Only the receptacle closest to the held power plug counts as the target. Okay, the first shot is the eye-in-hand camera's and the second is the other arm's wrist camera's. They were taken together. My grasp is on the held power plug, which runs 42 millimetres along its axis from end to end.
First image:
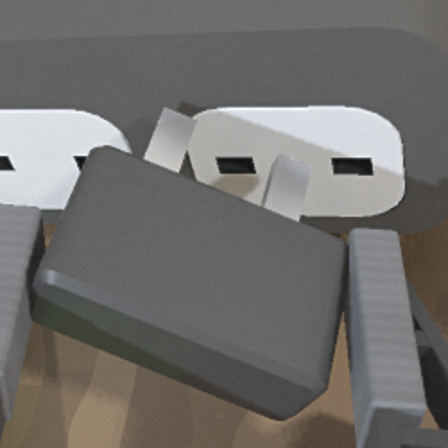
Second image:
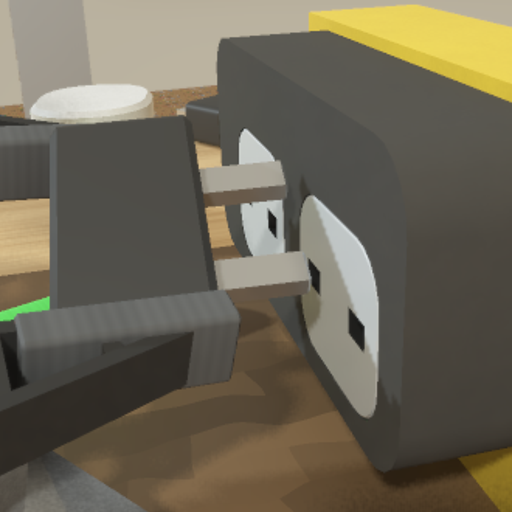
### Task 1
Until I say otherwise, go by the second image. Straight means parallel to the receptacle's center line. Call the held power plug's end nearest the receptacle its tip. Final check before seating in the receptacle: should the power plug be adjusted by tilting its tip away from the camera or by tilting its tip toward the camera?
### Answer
It should be adjusted by tilting its tip 6.2° away from the camera.
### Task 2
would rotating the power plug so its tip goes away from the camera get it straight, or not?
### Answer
yes
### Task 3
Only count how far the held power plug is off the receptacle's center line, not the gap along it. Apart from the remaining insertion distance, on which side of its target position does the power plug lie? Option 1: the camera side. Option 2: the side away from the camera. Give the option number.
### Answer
2
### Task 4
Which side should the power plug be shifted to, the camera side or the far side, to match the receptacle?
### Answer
The camera side, 2 mm.
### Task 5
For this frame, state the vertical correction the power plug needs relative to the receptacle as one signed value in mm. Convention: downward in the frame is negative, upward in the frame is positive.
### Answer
-15 mm
